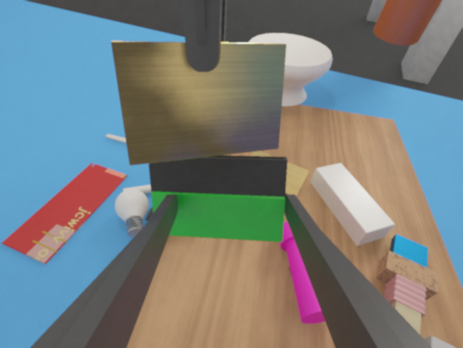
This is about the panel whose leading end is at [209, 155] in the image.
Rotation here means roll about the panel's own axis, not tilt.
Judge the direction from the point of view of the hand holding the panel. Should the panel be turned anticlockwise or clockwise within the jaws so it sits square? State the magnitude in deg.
25° clockwise
